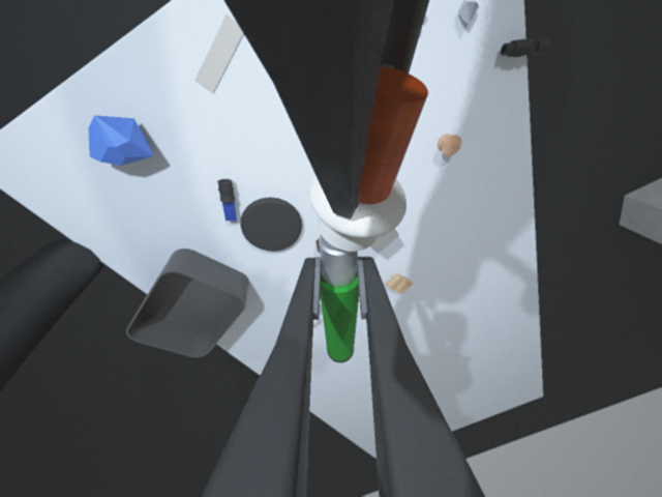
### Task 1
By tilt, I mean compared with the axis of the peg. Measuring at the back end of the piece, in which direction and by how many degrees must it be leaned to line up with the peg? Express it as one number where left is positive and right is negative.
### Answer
+11°
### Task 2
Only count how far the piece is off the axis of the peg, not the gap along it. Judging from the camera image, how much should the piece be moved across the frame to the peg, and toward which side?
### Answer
4.0 mm toward the left
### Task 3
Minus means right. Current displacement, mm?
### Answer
-4.0 mm
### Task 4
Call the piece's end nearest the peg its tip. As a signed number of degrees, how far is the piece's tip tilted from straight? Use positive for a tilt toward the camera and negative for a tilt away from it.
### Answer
-5°
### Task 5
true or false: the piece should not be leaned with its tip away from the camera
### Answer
true
